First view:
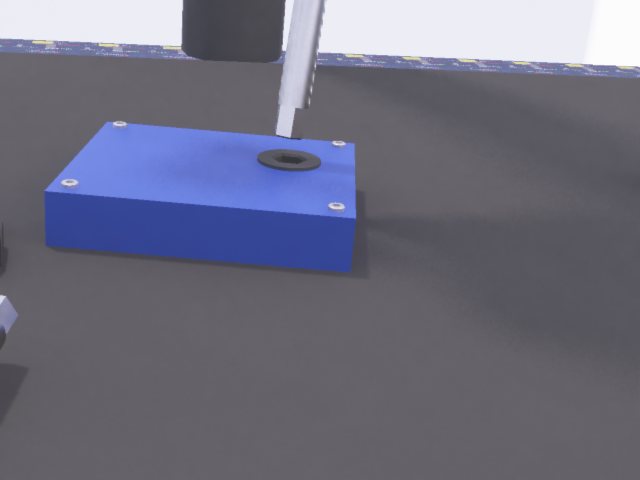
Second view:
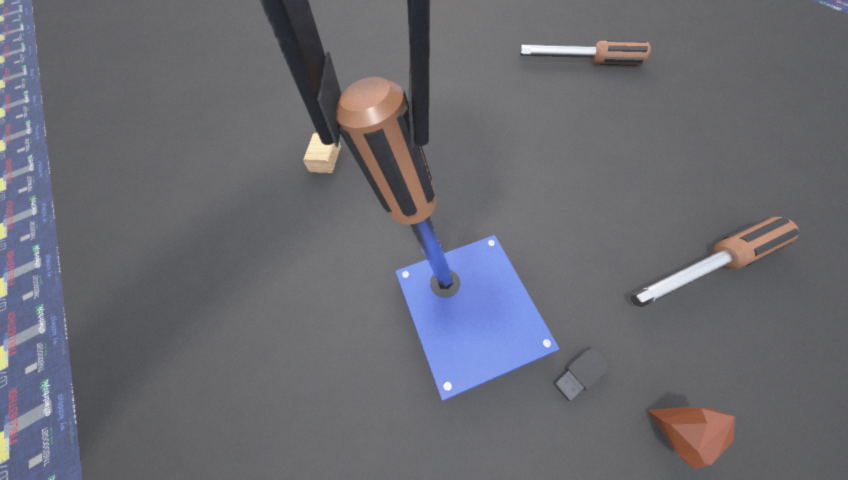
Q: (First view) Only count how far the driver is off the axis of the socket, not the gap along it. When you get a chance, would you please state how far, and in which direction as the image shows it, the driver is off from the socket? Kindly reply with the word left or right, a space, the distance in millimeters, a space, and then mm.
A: left 0.9 mm
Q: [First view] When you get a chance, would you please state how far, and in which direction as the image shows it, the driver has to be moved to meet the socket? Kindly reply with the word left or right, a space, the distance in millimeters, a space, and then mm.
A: right 0.9 mm
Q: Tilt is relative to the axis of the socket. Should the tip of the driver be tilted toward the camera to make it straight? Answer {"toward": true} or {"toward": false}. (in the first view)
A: {"toward": false}
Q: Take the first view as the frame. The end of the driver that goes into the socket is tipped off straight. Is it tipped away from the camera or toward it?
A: toward
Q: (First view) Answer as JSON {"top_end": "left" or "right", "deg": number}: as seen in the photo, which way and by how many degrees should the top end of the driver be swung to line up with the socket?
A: {"top_end": "left", "deg": 5}
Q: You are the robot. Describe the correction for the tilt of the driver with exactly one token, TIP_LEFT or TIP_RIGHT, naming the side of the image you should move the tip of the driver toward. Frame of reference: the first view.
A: TIP_RIGHT
